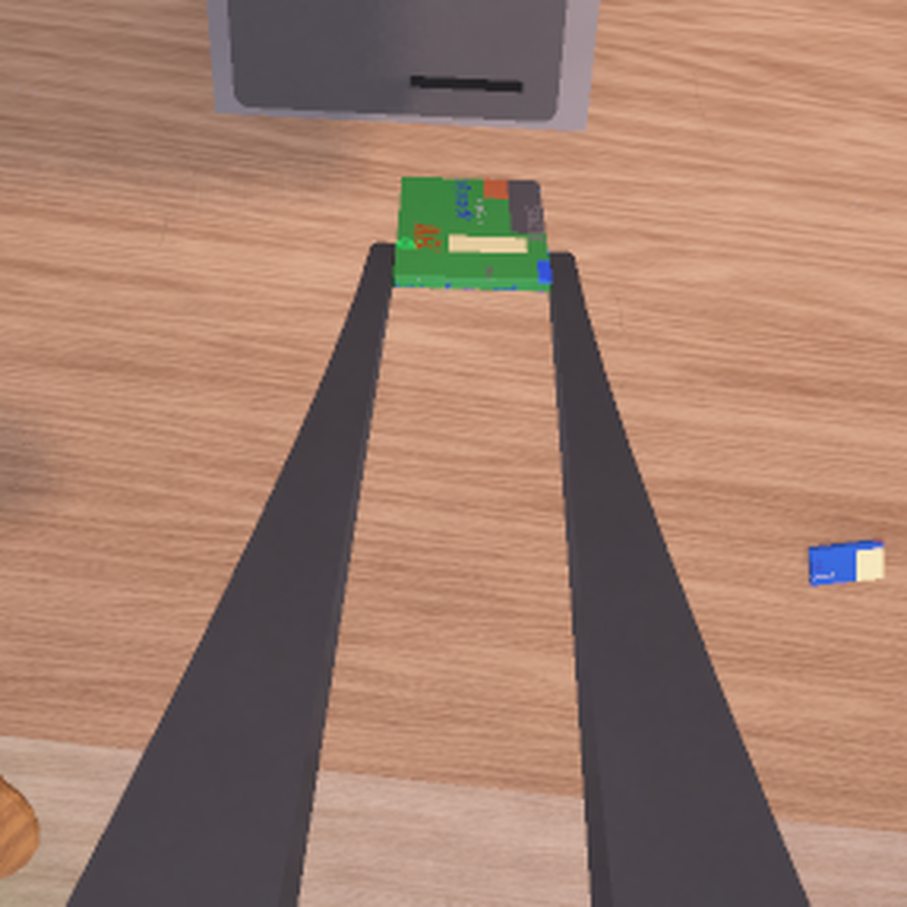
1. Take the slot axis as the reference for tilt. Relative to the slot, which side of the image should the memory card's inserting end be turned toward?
Right
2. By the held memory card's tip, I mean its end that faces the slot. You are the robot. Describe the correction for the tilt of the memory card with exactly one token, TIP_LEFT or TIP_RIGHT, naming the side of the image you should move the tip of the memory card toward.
TIP_RIGHT
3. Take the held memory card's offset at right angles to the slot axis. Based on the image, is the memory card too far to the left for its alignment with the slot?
No
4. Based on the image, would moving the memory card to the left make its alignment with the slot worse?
No
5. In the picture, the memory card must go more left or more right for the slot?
More left
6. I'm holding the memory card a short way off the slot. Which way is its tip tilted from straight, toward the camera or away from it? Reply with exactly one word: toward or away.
toward
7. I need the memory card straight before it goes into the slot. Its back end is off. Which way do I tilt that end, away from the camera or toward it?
Toward the camera.
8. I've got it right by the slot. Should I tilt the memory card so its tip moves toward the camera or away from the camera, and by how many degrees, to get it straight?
Tip away from the camera, 3°
